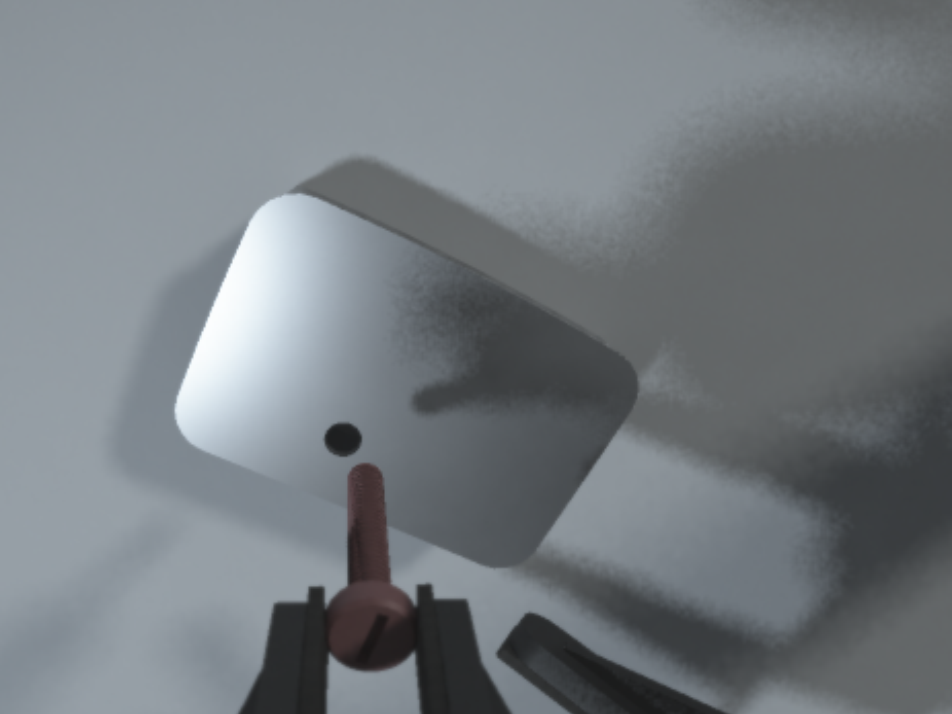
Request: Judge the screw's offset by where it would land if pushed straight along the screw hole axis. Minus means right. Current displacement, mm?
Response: -4.4 mm

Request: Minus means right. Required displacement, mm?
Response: 4.4 mm

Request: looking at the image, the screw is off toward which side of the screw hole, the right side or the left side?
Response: the right side

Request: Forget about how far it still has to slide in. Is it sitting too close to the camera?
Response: Yes

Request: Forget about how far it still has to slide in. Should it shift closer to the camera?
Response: No

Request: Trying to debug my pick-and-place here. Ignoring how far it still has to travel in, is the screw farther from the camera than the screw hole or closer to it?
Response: Closer
